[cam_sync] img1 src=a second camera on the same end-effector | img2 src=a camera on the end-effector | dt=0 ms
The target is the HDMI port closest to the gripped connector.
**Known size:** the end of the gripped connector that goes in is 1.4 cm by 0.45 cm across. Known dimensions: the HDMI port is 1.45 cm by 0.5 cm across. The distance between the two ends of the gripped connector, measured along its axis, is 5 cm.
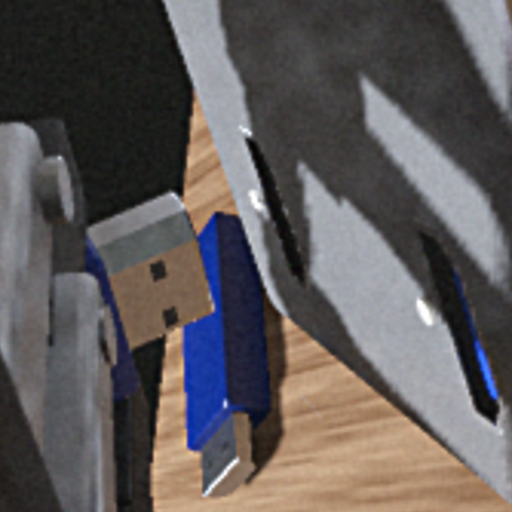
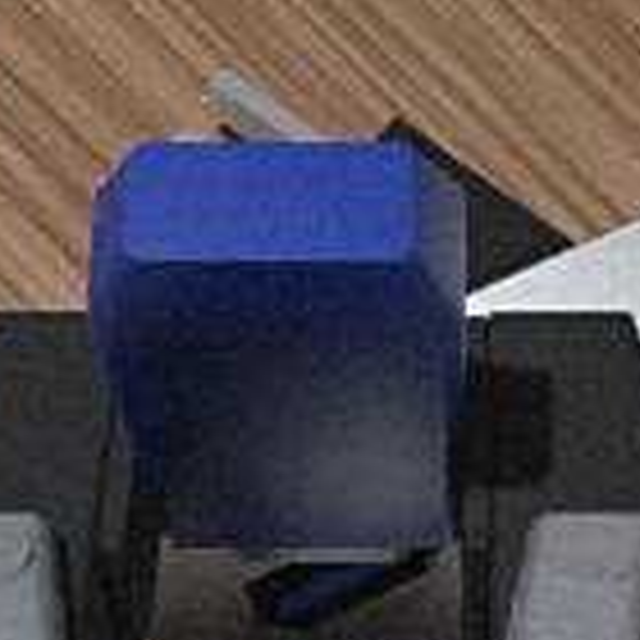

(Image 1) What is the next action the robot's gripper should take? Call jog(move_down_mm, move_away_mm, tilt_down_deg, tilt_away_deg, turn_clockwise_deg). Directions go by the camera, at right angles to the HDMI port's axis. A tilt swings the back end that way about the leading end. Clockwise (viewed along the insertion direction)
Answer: jog(-1.1, -1.4, 0, 0, -26)
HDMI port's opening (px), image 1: (277, 211)
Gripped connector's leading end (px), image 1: (197, 259)
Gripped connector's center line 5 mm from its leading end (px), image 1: (147, 281)
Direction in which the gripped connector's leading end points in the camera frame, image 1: [0.91, -0.38, 0.16]
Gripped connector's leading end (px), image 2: (320, 531)
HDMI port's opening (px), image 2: (351, 571)
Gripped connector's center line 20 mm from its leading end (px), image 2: (304, 426)
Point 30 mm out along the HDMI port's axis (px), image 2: (333, 419)
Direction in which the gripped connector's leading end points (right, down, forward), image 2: [0.00, 0.45, 0.89]
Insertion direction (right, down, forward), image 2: [0.00, 0.45, 0.89]
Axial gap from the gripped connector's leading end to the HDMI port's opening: 8 mm
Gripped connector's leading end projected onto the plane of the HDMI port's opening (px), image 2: (326, 568)
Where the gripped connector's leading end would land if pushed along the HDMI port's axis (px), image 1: (279, 224)
